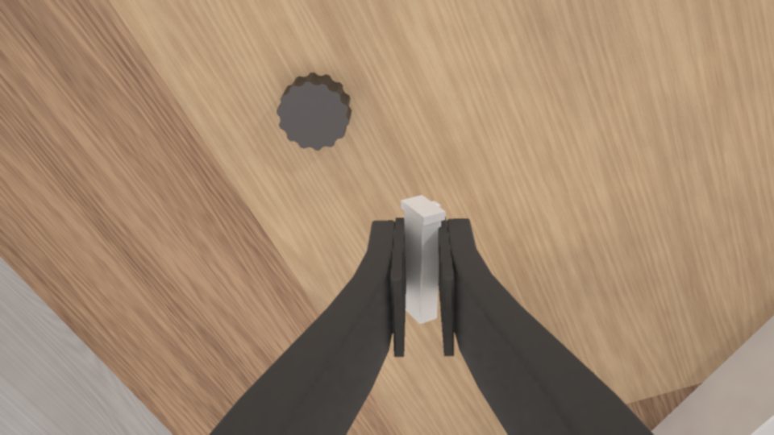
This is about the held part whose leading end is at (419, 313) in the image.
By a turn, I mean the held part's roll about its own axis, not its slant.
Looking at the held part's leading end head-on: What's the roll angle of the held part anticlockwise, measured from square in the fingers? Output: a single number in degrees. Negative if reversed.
-32
